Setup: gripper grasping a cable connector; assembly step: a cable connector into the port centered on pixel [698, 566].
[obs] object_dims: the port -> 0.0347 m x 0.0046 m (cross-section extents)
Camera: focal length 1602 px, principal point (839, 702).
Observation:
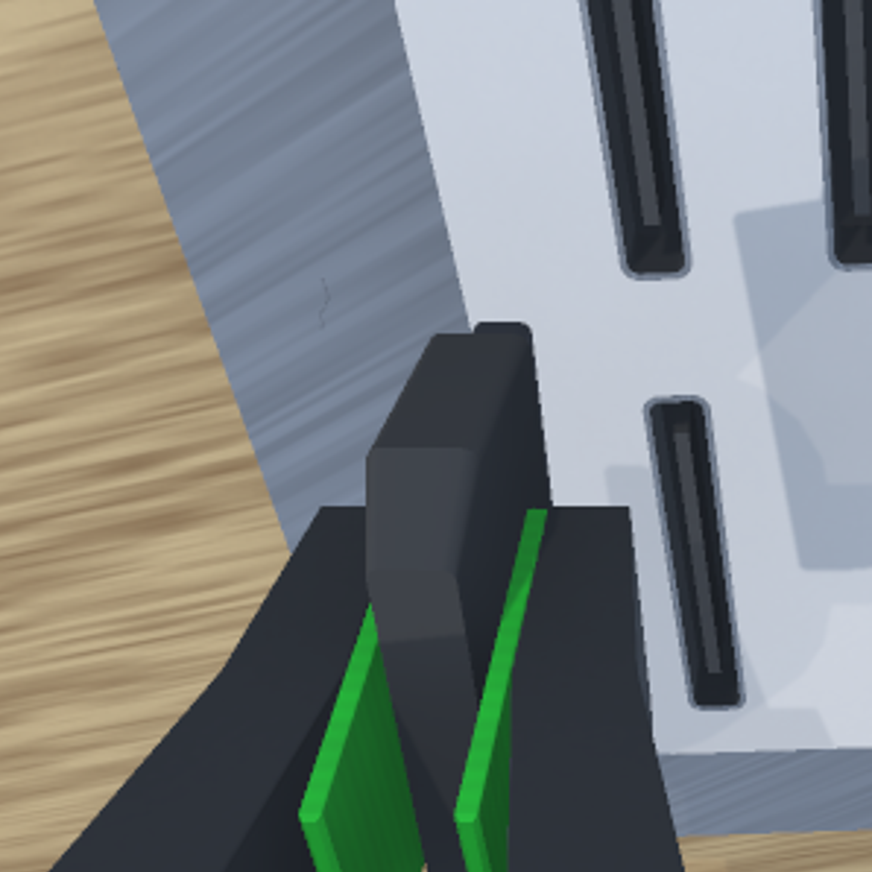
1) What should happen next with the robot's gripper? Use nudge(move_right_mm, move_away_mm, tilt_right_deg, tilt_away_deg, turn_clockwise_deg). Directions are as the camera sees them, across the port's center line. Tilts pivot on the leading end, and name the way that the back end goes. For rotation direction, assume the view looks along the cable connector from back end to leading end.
nudge(14.1, 12.8, 3, 6, -3)
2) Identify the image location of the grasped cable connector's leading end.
(529, 531)
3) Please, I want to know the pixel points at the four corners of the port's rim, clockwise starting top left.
(648, 402), (702, 400), (741, 705), (694, 706)
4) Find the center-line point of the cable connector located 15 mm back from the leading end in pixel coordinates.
(491, 642)
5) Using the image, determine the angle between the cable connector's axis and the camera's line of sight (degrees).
33
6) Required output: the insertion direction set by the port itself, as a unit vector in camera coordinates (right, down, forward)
[0.00, -0.68, 0.73]
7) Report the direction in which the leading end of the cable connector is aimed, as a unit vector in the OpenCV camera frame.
[0.02, -0.60, 0.80]
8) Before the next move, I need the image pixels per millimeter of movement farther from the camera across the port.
8.7
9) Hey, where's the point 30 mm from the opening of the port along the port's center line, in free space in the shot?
(673, 807)
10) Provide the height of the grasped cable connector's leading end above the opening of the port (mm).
15.5
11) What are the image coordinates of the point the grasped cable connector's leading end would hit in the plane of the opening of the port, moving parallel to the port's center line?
(556, 419)
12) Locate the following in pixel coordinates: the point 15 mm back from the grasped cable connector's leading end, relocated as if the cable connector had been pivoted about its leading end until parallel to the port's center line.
(499, 660)
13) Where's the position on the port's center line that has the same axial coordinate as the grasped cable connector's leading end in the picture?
(686, 681)
